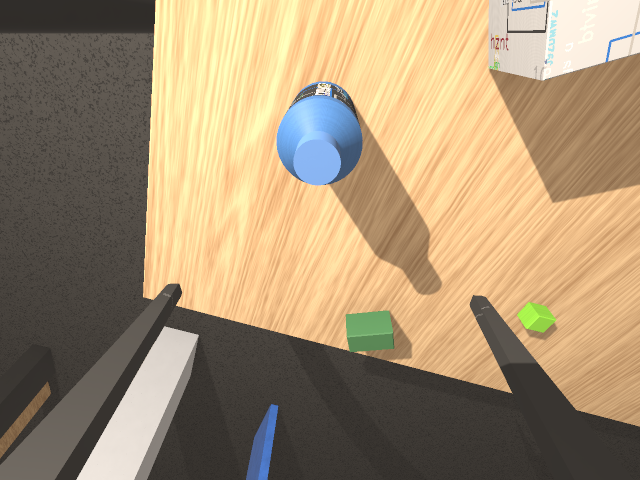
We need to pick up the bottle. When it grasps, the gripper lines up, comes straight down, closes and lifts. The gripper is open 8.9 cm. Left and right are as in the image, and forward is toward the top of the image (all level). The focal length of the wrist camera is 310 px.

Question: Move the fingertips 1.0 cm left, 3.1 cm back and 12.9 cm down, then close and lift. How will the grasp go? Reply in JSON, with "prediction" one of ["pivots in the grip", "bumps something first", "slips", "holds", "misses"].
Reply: {"prediction": "misses"}

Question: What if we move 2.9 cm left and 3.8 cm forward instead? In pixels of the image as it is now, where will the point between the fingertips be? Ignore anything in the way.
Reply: (207, 174)

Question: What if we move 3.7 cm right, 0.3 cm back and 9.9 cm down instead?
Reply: (393, 179)

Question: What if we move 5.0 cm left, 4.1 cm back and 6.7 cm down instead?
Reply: (238, 261)

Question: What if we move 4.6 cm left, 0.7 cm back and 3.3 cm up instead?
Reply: (125, 410)
